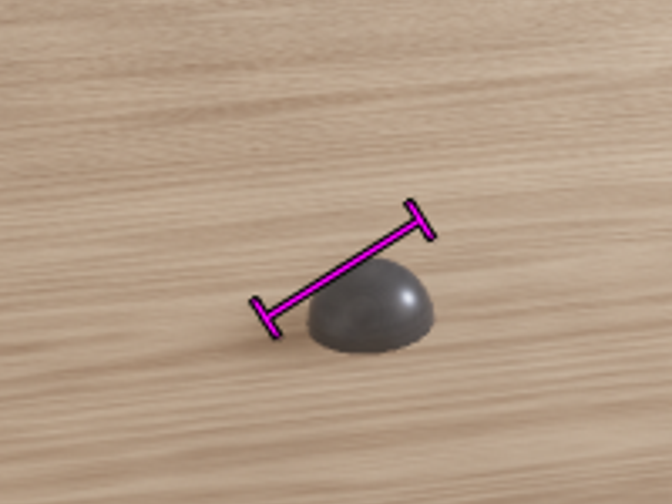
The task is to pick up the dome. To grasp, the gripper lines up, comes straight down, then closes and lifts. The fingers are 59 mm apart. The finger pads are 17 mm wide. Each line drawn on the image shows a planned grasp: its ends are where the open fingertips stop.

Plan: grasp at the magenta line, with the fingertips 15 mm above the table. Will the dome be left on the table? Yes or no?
Yes
